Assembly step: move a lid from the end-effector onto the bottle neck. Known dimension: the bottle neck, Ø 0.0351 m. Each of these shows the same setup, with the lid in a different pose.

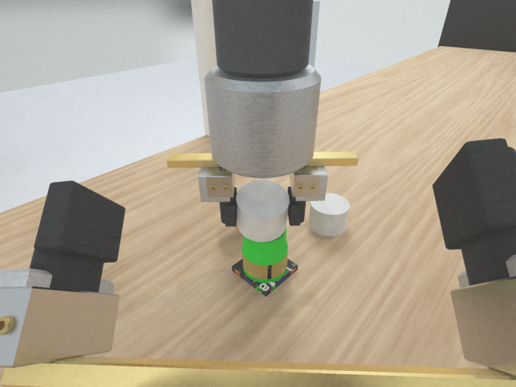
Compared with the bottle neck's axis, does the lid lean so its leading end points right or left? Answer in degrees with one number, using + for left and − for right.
2

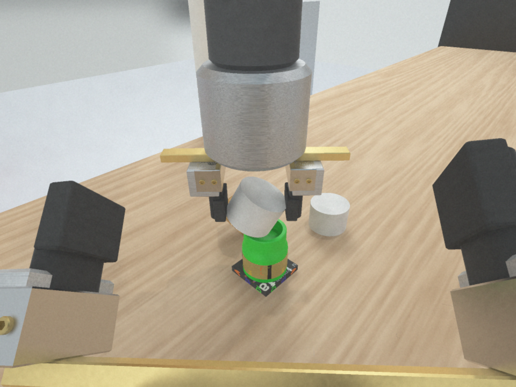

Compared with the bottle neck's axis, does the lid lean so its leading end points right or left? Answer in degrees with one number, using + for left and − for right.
27

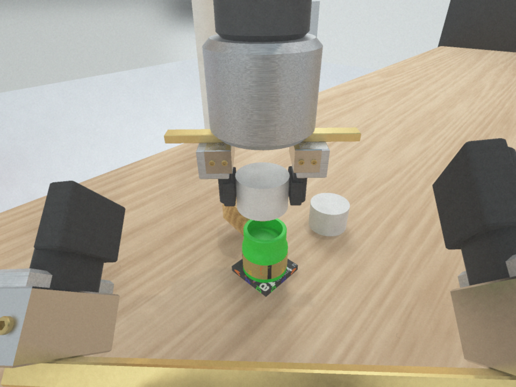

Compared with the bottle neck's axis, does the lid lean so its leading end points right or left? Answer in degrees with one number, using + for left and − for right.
0

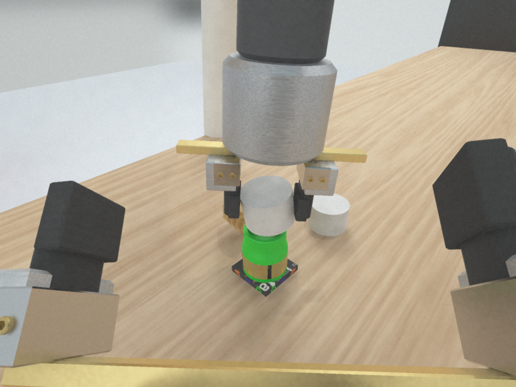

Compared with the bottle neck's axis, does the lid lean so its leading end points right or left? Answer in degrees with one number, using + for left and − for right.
-7
